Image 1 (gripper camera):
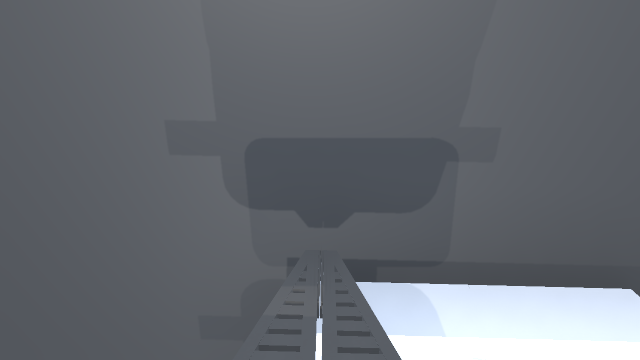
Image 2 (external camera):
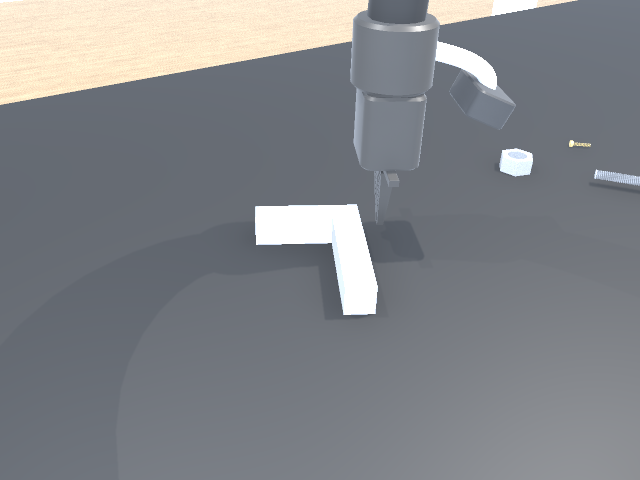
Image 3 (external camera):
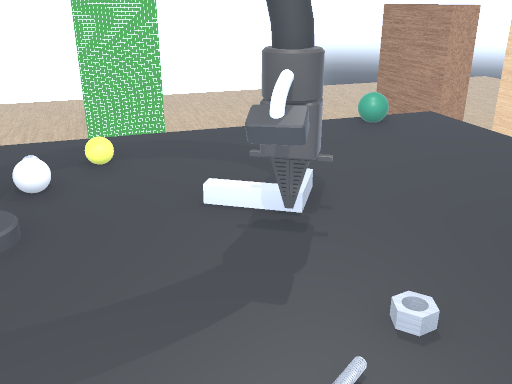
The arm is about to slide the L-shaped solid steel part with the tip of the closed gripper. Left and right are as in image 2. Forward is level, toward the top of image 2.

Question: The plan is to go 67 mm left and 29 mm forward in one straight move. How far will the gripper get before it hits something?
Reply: About 19 mm
